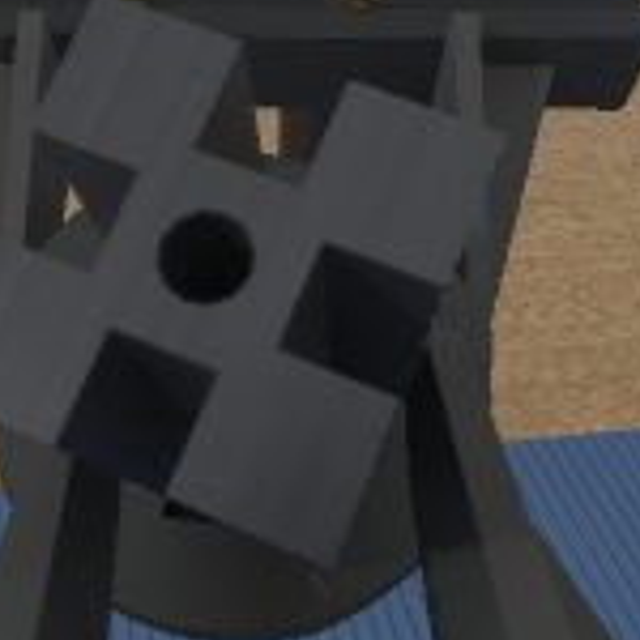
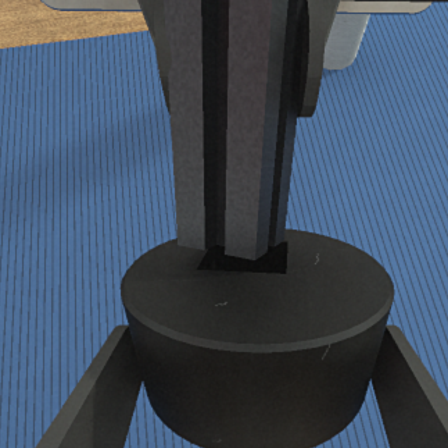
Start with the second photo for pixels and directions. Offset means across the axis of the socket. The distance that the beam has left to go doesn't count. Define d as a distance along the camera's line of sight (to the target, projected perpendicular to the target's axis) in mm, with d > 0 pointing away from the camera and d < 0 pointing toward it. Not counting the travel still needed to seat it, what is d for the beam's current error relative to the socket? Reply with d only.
2.3

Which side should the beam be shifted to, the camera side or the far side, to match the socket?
The camera side, 2.3 mm.

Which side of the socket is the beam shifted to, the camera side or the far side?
The far side, 2.3 mm.

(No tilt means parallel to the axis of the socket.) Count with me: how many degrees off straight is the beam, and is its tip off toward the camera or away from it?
5 degrees, toward the camera.

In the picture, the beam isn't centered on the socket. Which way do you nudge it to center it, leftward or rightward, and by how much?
Rightward, 3.0 mm

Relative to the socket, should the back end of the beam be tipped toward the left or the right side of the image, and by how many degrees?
Toward the left side, 3 degrees

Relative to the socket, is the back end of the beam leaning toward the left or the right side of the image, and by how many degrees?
Toward the right side, 3 degrees

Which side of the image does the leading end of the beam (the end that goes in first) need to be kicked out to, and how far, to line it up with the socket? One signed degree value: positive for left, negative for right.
-3°
